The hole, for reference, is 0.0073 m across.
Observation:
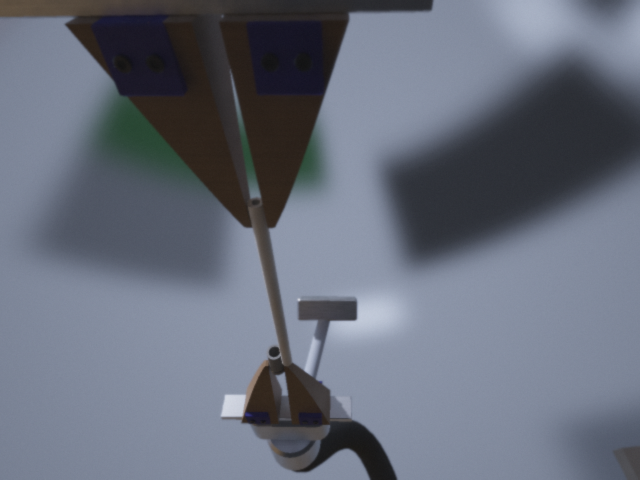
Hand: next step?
Move the held object 6.4 mm to the left and 9.3 mm away from the viewer. Then slide it straight in.
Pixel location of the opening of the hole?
(274, 351)
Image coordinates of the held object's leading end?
(287, 361)
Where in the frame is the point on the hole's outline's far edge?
(273, 346)
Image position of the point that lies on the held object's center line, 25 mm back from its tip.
(283, 340)
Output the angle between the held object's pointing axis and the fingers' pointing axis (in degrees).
0.2 degrees
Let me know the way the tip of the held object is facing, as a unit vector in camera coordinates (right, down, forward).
[0.02, 0.71, 0.71]
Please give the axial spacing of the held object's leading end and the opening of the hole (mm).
1.5 mm
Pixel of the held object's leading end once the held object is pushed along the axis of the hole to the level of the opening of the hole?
(287, 362)
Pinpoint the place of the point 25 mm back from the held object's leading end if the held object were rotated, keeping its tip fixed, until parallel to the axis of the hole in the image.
(283, 340)
